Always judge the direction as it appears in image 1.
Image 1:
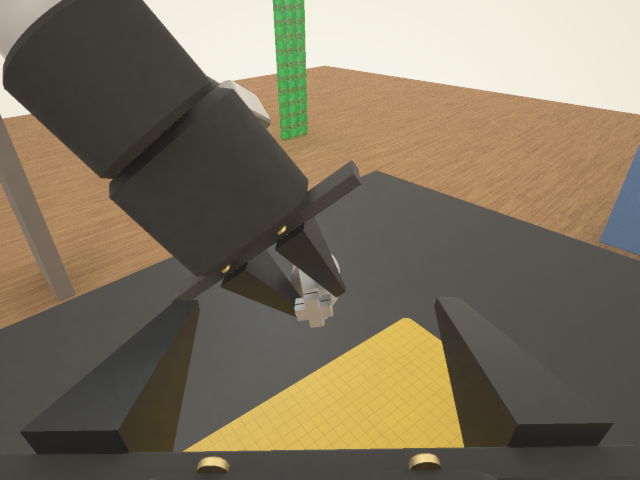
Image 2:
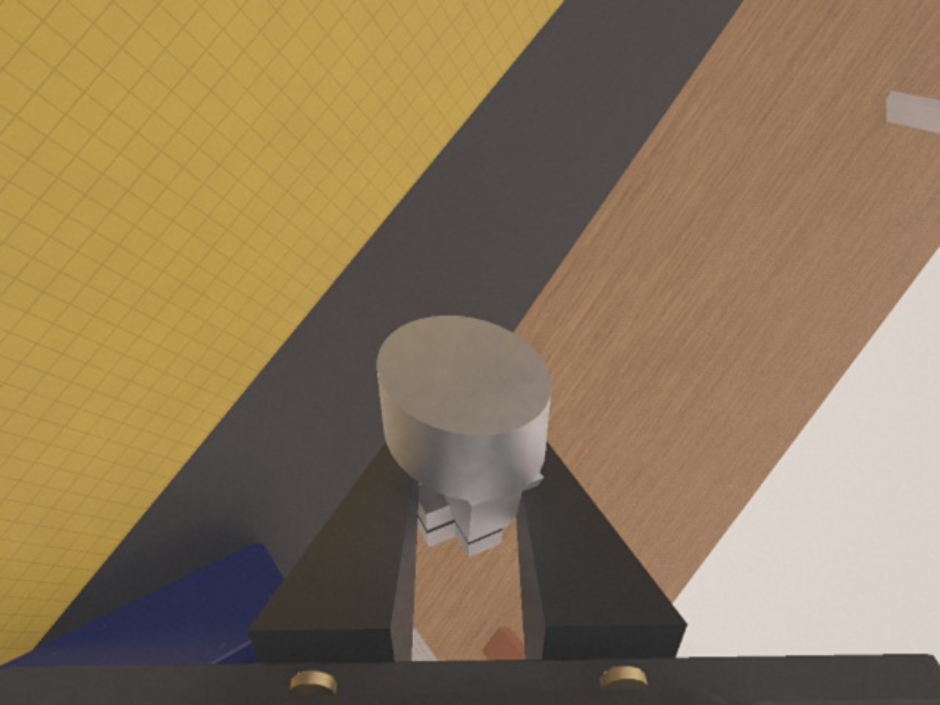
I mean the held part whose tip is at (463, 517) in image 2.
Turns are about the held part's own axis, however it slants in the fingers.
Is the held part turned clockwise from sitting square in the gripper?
Yes
